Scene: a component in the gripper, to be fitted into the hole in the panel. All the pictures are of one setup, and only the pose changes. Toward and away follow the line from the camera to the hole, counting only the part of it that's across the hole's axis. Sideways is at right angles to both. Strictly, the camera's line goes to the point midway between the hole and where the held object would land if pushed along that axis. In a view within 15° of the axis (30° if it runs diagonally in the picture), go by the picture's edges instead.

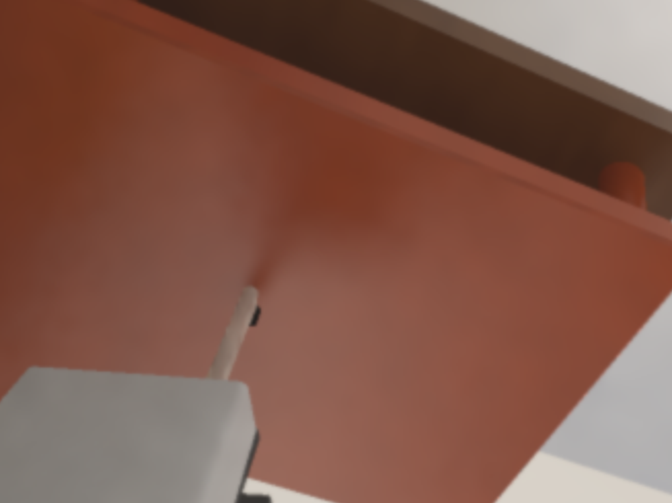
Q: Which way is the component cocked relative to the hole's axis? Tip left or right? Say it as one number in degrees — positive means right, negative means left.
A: -4
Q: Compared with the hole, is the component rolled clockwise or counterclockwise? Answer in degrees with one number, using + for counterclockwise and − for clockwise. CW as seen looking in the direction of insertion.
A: +7
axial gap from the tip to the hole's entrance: 0.2 mm

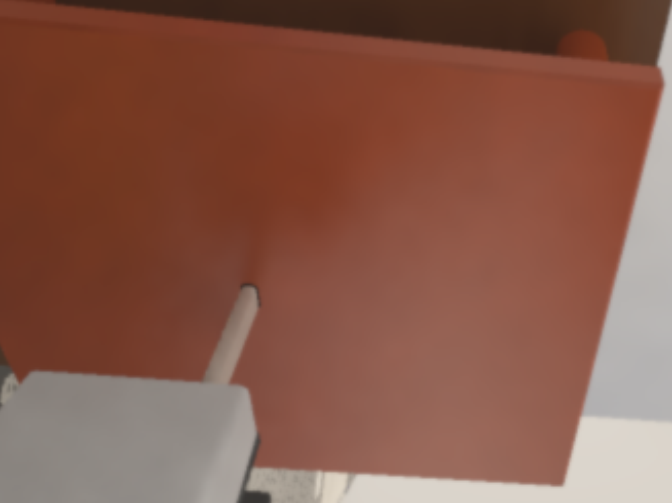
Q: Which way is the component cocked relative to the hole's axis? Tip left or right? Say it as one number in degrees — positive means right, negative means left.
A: 0
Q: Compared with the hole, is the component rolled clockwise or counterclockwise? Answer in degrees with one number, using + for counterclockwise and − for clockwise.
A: 0
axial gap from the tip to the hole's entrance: 0.2 mm

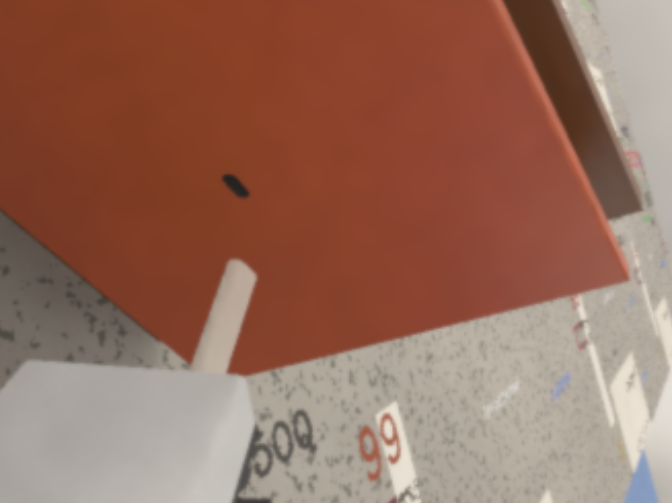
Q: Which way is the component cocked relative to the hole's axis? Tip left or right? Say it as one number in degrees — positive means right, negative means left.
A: -2
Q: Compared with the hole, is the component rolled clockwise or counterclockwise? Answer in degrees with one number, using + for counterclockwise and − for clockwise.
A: -2
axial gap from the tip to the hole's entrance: 13.8 mm

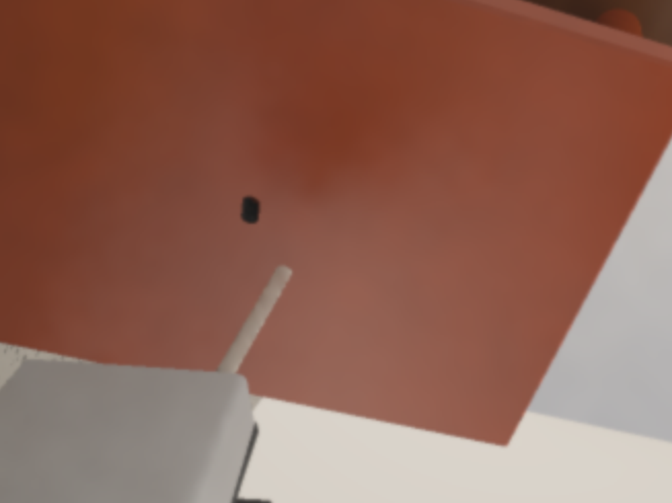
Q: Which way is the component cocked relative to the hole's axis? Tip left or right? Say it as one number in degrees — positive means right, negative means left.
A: +6
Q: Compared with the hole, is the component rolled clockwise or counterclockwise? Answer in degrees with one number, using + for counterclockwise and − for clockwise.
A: -13
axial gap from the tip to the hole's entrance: 6.0 mm

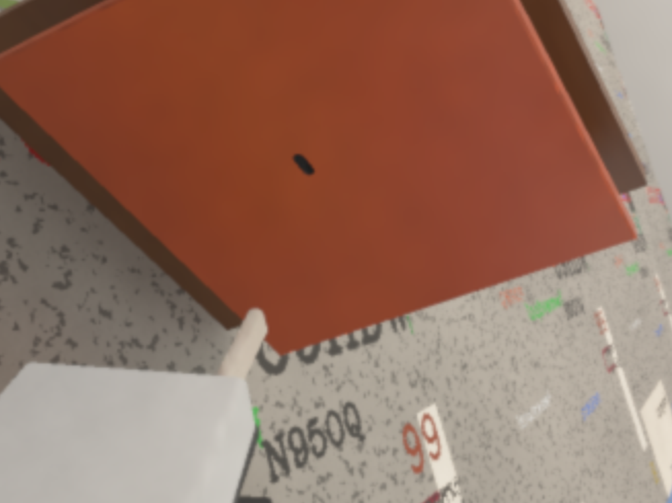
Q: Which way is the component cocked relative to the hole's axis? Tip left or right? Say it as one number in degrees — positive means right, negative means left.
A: +4
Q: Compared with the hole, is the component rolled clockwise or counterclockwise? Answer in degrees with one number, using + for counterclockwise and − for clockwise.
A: -23
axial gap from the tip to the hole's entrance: 29.6 mm
